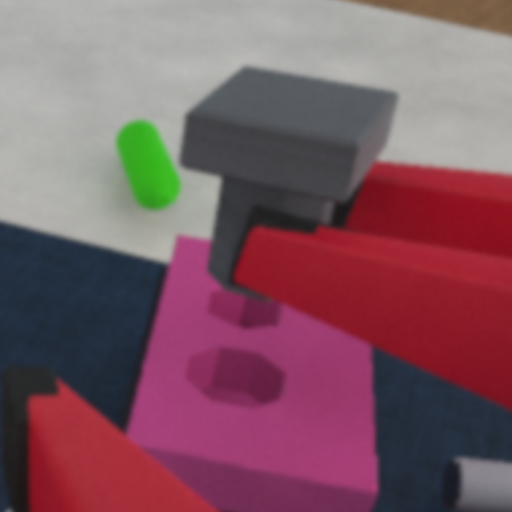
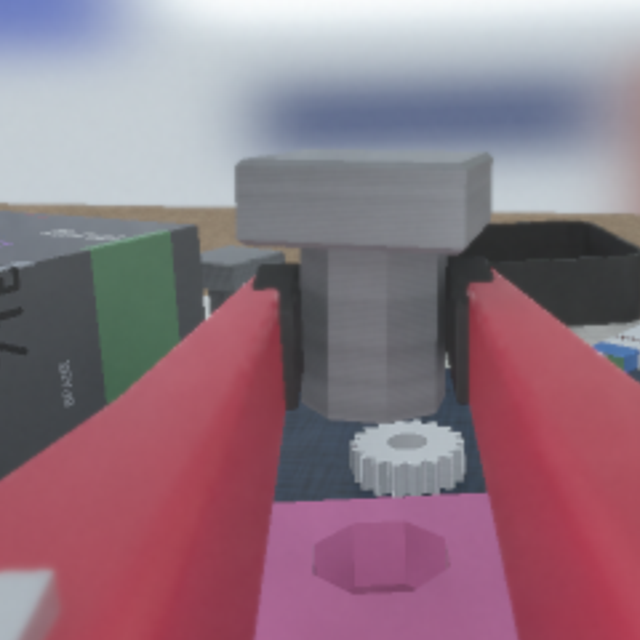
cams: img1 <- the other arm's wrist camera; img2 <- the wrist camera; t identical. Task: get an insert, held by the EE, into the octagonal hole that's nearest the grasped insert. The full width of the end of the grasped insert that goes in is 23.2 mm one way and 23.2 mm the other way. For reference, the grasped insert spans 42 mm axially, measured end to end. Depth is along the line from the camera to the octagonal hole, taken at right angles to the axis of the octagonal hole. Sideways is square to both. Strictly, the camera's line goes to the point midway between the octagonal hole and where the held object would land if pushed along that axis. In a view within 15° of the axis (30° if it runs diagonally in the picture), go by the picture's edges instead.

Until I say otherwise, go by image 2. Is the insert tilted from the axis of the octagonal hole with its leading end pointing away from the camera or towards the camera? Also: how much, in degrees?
towards, 1.9°

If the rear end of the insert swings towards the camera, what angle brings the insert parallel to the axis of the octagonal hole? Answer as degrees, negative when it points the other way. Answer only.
1.9

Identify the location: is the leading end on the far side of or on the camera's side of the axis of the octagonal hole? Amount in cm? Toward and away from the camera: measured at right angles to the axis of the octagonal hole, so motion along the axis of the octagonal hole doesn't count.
camera's side, 0.02 cm

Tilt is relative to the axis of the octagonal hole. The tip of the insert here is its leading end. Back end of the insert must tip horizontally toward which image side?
Left

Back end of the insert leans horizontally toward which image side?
Right

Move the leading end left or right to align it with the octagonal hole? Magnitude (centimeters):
right, 0.01 cm

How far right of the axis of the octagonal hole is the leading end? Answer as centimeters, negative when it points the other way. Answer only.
-0.01
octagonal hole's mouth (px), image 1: [235, 376]
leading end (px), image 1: [261, 275]
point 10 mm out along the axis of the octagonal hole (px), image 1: [243, 343]
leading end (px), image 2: [374, 399]
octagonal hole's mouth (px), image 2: [380, 555]
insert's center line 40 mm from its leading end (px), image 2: [374, 167]
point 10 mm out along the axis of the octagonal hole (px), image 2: [378, 504]
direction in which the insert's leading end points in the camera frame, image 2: [-0.01, 0.98, 0.18]
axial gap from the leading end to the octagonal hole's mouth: 2.99 cm
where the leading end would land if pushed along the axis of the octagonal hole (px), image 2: [380, 555]
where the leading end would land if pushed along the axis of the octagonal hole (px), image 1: [236, 376]
